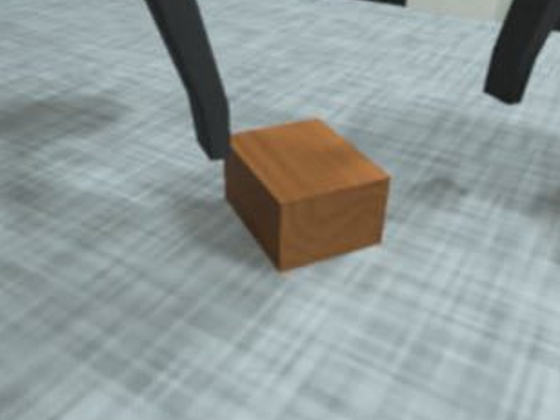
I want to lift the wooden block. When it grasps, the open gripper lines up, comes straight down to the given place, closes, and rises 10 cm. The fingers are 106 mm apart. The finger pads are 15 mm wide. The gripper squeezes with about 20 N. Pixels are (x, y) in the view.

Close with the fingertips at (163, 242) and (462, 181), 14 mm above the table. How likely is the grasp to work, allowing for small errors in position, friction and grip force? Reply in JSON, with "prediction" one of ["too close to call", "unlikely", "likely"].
{"prediction": "likely"}
